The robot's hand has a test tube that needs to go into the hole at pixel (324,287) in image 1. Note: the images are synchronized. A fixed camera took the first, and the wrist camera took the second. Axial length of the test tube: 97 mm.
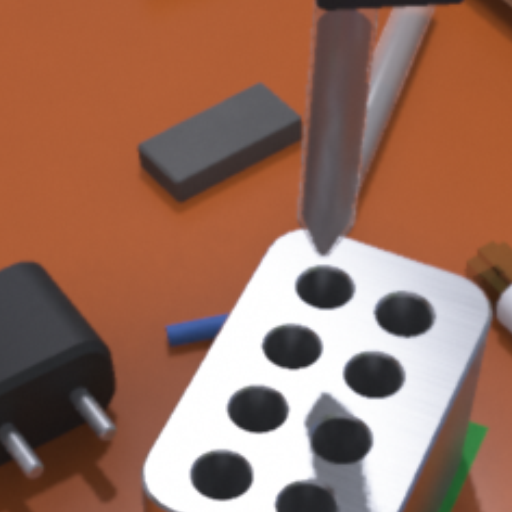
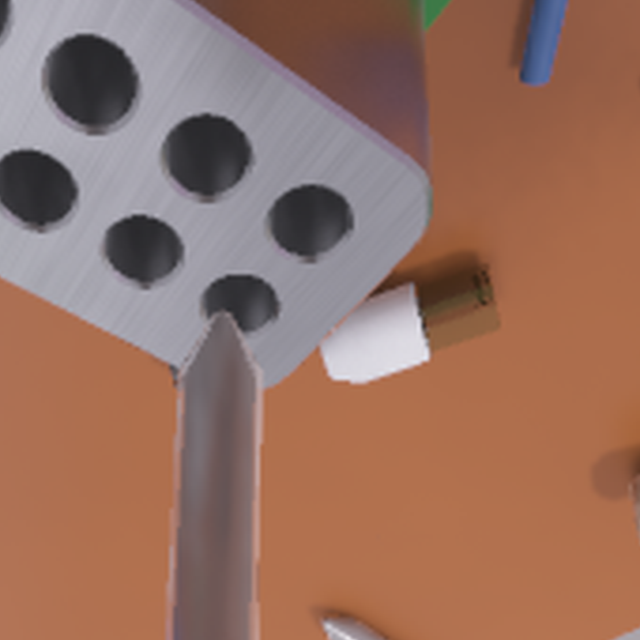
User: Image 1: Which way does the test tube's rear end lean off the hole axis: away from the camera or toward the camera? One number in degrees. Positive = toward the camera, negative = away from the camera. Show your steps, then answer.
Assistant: Tip at (322, 254)
50 mm back along its center line: (342, 46)
If it were straight, that would be at (341, 48)
The difference has a component of 1.6 px away from the camera
At about 3.91 px/mm, that's 1.6 / 3.91 = 0.4 mm
Its rear end leans asin(0.4 / 50) = 0° that way
So: 0

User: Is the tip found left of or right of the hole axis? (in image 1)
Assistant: left

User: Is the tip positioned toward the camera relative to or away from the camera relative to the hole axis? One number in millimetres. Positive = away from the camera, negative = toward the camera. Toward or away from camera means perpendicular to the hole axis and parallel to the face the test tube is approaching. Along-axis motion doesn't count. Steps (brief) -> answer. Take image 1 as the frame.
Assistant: Image 1: tip at (322, 254), hole at (324, 287)
Image 2: tip at (222, 319), hole at (309, 225)
Let g be the gap along the axis, d the offset away from image 1's camera, and s the offset to the right in image 1
s ≈ -1.1 mm
In image 1 it looks 6.2 mm out along the axis: 0.68 g + 0.73 d = 6.2
In image 2 it looks -11.6 mm across the axis (right is positive): 0.94 d - 0.34 s = -11.6
Solving: g = 22.8 mm, d = -12.7 mm
So: -12.7

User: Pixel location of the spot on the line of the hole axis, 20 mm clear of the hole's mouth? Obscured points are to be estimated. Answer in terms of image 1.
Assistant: (331, 218)

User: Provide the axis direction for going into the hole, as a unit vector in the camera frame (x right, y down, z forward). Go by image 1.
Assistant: [-0.04, 0.55, 0.83]

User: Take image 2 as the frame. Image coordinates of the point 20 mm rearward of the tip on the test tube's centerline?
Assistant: (218, 439)

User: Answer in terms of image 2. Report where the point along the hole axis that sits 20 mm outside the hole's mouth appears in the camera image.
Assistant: (308, 330)

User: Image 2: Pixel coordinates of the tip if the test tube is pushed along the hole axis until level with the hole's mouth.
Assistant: (227, 196)

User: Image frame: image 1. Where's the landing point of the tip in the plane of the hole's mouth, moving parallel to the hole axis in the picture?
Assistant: (315, 332)
